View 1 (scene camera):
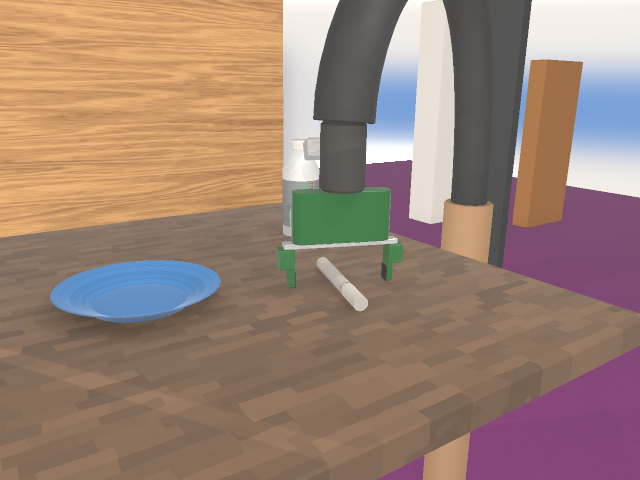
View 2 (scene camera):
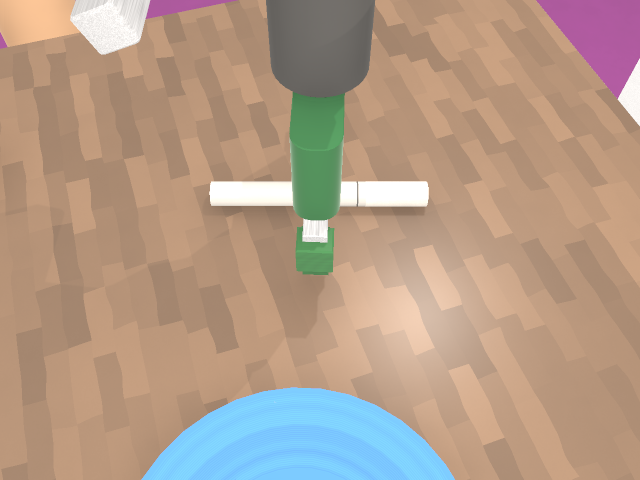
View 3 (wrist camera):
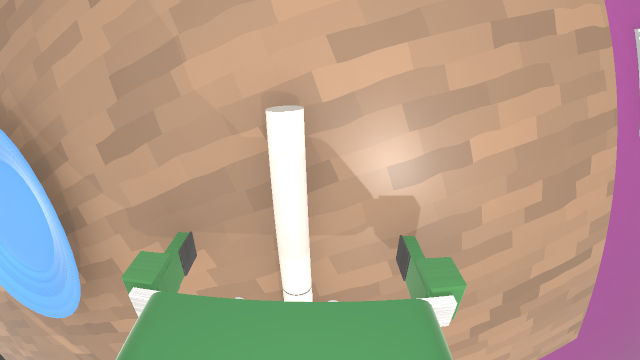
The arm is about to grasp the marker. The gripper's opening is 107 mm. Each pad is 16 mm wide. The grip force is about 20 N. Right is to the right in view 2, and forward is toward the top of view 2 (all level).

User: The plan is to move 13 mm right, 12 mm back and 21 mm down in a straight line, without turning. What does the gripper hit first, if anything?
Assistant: The table
